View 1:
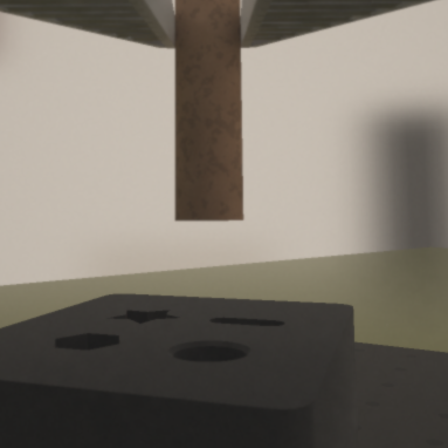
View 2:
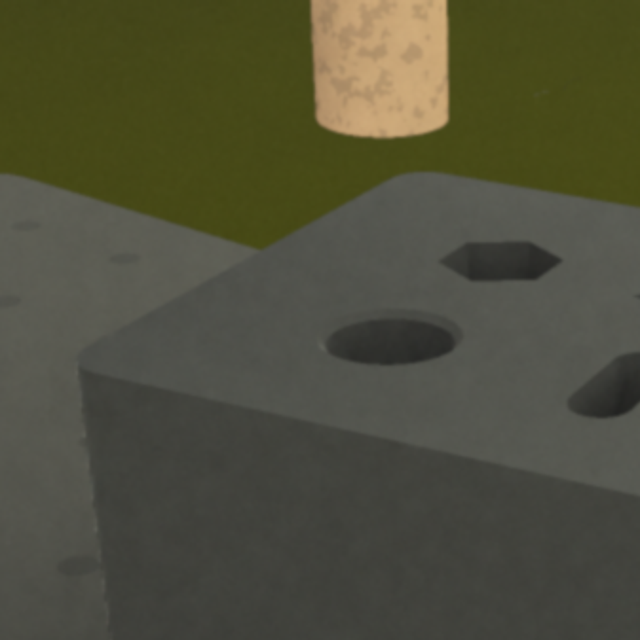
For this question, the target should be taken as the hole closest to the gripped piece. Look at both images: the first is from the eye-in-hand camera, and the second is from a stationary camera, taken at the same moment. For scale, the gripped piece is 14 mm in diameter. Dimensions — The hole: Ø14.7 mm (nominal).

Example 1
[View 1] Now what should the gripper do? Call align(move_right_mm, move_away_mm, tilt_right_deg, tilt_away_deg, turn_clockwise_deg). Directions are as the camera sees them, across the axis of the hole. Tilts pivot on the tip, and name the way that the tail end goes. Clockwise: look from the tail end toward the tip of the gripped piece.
align(0.0, -0.1, 0, 0, 0)
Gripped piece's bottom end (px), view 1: [209, 220]
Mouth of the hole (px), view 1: [209, 350]
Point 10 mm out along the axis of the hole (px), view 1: [209, 298]
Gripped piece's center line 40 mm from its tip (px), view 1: [207, 28]
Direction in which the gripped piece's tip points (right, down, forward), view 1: [0.01, 0.99, -0.13]
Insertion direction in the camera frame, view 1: [0.01, 0.99, -0.12]
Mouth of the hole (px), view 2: [390, 335]
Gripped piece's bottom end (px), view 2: [382, 117]
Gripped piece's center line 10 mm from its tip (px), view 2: [379, 23]
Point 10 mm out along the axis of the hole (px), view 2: [387, 252]
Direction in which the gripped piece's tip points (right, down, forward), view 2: [-0.04, 0.87, 0.49]
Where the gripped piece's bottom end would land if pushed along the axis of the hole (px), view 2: [390, 336]
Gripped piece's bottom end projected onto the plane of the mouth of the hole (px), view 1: [209, 350]
